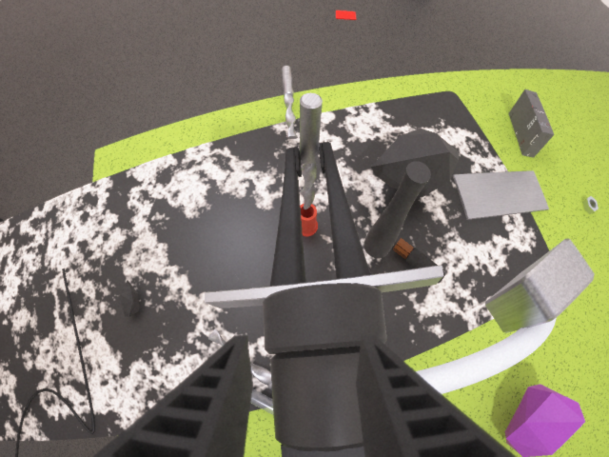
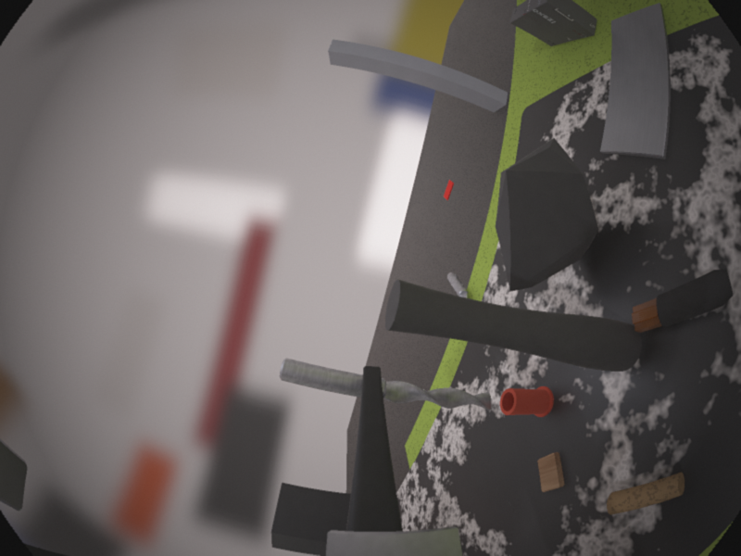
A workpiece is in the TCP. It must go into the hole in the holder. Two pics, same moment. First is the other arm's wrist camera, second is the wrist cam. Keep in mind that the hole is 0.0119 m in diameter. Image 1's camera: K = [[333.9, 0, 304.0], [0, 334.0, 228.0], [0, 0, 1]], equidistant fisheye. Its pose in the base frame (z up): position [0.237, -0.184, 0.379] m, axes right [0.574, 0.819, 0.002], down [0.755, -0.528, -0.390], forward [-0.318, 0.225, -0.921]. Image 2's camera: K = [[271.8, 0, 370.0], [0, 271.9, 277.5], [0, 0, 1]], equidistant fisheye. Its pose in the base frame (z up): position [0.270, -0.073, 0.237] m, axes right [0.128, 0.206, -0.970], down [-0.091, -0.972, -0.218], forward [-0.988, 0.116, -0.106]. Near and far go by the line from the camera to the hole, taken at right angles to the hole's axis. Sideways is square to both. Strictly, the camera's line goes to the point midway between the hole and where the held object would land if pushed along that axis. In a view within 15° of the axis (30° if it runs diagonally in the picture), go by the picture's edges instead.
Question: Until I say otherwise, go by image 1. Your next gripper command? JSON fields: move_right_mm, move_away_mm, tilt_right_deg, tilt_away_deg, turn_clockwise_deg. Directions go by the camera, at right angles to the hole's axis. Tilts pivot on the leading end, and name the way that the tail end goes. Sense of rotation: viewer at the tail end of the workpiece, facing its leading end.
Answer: {"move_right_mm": 0.0, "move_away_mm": 0.0, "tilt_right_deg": 0, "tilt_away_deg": -1, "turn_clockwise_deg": 0}

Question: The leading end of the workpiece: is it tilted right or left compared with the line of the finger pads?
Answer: left
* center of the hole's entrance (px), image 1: [307, 211]
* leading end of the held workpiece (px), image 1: [307, 203]
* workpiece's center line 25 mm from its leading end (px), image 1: [307, 187]
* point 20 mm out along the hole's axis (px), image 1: [307, 200]
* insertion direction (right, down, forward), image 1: [0.00, 0.39, 0.92]
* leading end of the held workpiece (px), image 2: [488, 401]
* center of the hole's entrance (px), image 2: [507, 401]
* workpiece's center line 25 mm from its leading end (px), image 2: [451, 398]
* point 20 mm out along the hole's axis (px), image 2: [481, 400]
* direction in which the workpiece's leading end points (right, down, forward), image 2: [0.97, 0.23, 0.10]
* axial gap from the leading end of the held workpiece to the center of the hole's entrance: 14.6 mm
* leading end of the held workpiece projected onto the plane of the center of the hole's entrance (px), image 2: [507, 401]
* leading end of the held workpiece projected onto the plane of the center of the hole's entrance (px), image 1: [307, 211]

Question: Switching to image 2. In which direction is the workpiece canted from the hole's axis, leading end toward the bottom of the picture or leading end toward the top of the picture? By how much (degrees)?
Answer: 1 degree down

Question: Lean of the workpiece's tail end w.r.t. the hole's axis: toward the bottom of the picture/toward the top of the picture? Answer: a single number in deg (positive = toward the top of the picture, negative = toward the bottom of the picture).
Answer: 1
